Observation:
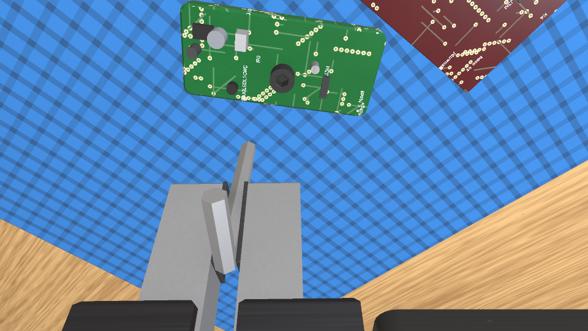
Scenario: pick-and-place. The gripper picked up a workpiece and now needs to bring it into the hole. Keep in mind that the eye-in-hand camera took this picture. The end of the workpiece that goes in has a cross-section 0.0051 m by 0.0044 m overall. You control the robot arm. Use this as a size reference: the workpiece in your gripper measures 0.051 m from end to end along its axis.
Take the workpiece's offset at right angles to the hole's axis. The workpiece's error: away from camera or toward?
Away from the camera.
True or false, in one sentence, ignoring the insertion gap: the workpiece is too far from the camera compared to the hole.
True, it is too far from the camera.
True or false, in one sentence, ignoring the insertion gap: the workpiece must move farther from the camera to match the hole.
False, it must not move farther from the camera.
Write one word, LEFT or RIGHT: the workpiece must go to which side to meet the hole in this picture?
RIGHT
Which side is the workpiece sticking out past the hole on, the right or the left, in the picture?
left
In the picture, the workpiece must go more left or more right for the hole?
More right
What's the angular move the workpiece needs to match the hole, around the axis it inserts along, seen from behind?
8.3 degrees clockwise
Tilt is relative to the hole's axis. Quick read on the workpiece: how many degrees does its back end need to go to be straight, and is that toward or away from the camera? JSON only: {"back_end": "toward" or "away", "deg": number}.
{"back_end": "away", "deg": 1.7}
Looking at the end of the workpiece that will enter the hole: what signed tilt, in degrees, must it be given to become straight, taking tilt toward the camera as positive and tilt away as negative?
1.7°
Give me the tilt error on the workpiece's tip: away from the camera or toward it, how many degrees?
Away from the camera, 1.7°
